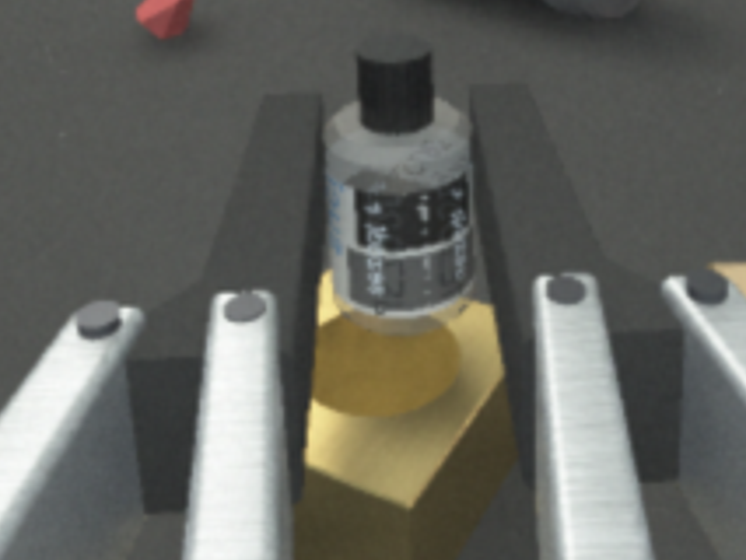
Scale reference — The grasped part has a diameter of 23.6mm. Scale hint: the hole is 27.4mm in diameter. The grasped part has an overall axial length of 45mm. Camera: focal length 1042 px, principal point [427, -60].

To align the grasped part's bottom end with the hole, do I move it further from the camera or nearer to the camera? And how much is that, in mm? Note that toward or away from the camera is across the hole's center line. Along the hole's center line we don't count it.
nearer, 4.7 mm
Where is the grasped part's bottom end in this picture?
[404, 298]
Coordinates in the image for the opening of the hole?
[377, 357]
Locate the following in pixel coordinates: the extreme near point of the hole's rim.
[379, 416]
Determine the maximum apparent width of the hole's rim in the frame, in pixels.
168 px
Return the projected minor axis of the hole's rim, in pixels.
110 px
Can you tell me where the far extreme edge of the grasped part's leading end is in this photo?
[402, 264]
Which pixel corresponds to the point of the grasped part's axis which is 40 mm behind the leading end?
[395, 75]
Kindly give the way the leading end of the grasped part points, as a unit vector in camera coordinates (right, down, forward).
[0.03, 0.96, 0.27]
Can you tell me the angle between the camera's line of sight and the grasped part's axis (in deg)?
55 degrees
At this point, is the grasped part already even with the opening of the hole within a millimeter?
no
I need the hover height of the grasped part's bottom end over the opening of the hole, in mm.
7.5 mm
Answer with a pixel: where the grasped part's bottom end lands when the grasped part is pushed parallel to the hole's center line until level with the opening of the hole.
[406, 337]
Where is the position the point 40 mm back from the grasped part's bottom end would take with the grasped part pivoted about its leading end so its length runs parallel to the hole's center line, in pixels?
[395, 75]
